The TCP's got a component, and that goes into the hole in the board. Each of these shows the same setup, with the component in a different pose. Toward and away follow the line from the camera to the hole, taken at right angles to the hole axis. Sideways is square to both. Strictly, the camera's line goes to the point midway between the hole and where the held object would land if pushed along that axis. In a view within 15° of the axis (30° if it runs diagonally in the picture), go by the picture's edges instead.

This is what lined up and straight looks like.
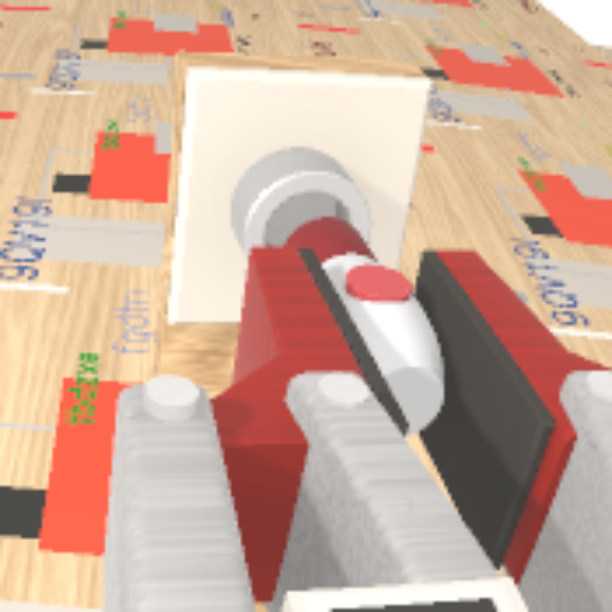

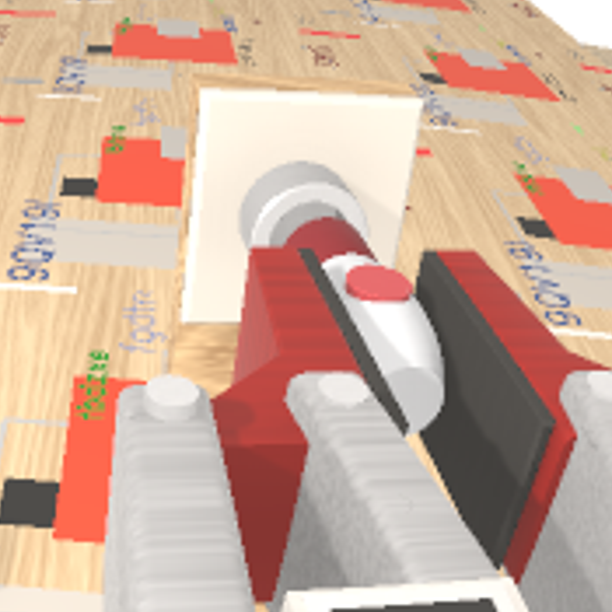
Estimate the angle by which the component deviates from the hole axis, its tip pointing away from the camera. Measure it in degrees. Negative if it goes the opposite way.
0

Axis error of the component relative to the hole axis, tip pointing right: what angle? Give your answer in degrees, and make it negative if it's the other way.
0

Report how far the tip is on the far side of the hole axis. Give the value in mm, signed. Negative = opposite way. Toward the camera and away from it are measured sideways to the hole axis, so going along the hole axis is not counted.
-8.2

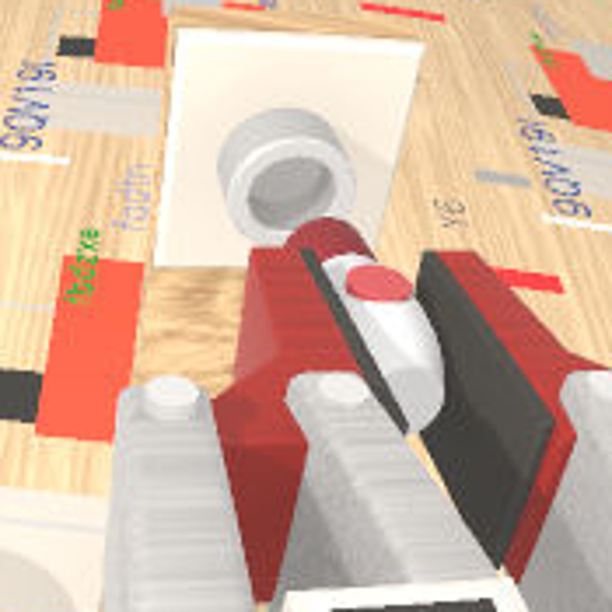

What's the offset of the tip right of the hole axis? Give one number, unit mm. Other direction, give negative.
0.7

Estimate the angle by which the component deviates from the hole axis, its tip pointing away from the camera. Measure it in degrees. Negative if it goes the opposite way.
8

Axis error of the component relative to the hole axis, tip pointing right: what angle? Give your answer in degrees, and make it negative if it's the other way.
-5

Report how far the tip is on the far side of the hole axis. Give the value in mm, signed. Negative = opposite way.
2.0

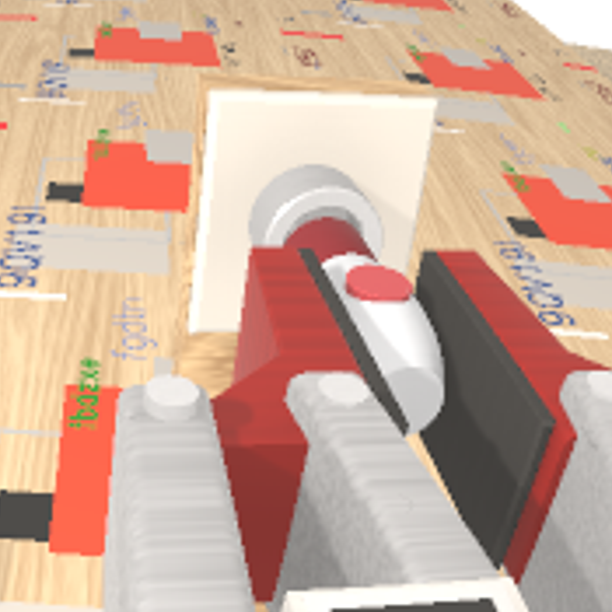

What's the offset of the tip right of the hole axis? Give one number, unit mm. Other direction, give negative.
-1.0

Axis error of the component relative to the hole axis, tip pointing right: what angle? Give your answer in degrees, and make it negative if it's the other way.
1

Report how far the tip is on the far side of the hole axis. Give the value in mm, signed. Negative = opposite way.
-7.0

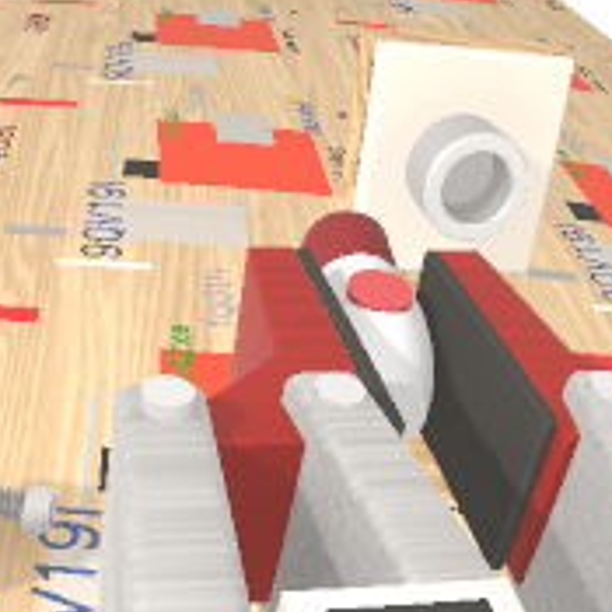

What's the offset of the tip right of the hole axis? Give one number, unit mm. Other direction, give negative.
-20.2

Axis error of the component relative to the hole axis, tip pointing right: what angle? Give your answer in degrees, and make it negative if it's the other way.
10

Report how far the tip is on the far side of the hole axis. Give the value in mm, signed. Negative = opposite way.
-21.6

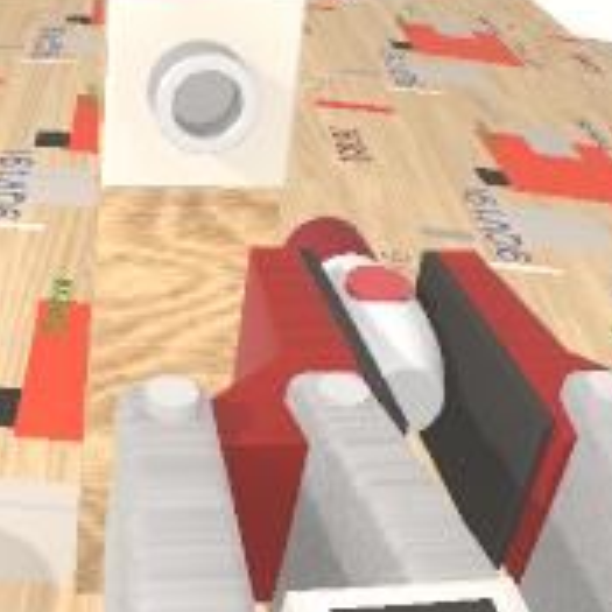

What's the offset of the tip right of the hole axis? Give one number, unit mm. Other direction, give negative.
3.3

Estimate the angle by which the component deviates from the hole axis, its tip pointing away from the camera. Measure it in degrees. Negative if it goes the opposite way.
0

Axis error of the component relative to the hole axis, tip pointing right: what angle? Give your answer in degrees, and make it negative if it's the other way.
0

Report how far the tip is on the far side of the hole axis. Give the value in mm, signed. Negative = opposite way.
3.8
